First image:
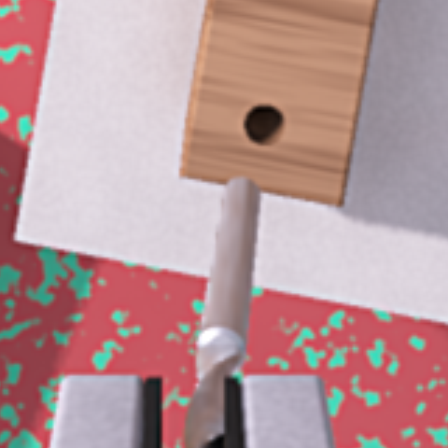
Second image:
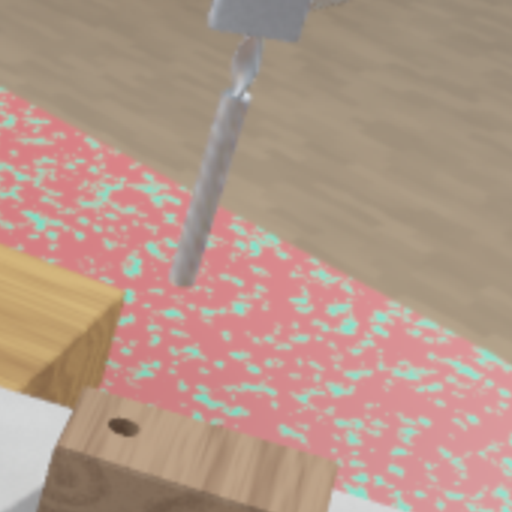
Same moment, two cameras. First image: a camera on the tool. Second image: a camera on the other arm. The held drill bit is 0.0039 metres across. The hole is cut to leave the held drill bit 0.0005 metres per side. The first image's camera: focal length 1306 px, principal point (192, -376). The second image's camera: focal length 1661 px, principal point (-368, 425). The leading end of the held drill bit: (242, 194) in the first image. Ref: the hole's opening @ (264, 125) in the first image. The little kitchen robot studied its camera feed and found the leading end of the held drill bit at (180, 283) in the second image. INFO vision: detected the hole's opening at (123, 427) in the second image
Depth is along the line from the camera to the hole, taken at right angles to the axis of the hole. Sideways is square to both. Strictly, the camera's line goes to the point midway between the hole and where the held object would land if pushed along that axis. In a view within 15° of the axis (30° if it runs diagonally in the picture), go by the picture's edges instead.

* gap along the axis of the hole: 25 mm
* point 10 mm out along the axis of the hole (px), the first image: (266, 158)
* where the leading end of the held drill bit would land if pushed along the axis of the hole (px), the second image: (139, 420)
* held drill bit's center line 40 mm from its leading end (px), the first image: (210, 434)

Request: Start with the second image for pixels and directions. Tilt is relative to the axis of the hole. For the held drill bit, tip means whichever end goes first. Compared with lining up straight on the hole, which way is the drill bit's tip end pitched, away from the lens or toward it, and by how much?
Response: Toward the lens, 3°

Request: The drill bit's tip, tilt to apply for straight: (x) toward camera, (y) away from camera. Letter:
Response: y
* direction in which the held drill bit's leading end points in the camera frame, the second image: [-0.09, 0.84, 0.53]
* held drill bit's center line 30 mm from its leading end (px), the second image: (237, 90)
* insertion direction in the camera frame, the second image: [-0.07, 0.81, 0.58]
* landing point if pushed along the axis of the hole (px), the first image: (241, 105)

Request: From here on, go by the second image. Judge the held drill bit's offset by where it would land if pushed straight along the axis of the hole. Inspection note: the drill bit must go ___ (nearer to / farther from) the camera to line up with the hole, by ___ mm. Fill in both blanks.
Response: Nearer to, 3 mm

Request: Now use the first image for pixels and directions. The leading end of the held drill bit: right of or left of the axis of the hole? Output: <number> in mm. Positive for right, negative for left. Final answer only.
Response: -3
